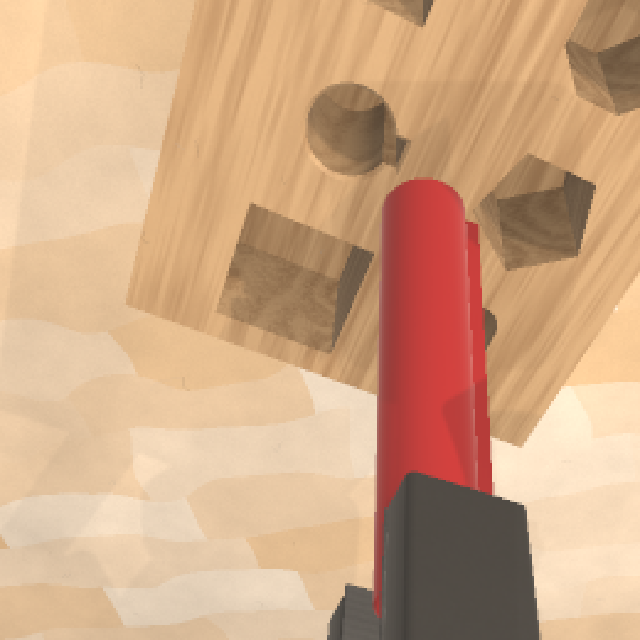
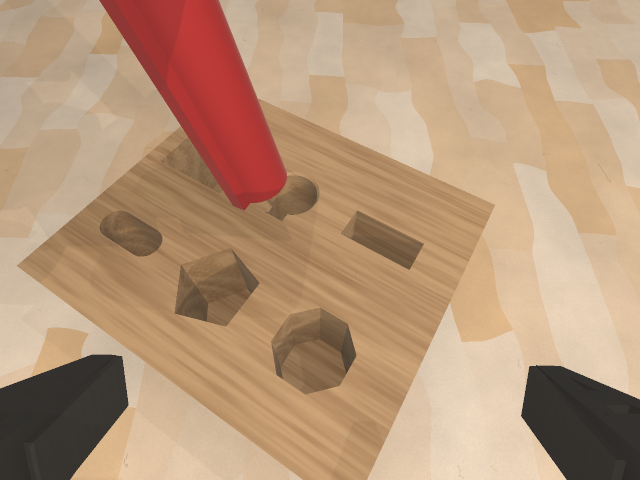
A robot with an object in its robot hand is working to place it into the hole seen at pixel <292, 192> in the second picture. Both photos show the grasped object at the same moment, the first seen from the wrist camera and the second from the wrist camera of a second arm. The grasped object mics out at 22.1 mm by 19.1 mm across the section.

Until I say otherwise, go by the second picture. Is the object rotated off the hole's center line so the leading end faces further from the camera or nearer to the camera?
Nearer
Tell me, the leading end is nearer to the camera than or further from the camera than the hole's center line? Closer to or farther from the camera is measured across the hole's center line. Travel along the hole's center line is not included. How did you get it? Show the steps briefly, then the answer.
The second picture: leading end at (260, 181), hole at (292, 192)
The first picture: leading end at (423, 213), hole at (349, 133)
Let g be the gap along the axis, d the offset away from the second picture's camera, and s the offset to the right in the second picture
s ≈ -11.5 mm
In the second picture it looks 4.6 mm out along the axis: 0.62 g + 0.79 d + 0.05 s = 4.6
In the first picture it looks 18.5 mm across the axis (right is positive): -0.89 d - 0.46 s = 18.5
Solving: g = 27.3 mm, d = -14.8 mm
So: Nearer
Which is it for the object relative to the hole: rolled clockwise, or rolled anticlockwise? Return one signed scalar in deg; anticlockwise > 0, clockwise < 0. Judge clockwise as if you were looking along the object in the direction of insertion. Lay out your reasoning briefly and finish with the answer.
Across its leading end, its midline runs from (243, 204) to (276, 160)
Matched to the hole, that would run from (242, 204) to (277, 160)
So it's rolled about 2° anticlockwise
So: 2
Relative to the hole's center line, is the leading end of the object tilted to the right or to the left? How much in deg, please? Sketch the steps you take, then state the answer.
Leading end at (260, 181)
50 mm back along its center line: (189, 38)
If it were straight, that would be at (231, 37)
The difference has a component of 43.7 px to the left
At about 4.5 px/mm, that's 43.7 / 4.5 = 9.7 mm
Its back end leans asin(9.7 / 50) = 11° that way, so its leading end points to the right
So: Right, 11 degrees
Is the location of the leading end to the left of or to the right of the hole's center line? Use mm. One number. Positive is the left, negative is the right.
11.5
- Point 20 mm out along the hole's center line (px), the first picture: (345, 170)
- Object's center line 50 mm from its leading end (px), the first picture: (425, 378)
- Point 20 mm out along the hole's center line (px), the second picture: (289, 160)
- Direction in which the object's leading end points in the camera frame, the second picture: [0.18, 0.52, 0.84]
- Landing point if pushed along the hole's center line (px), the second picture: (269, 225)
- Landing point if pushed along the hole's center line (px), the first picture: (422, 160)
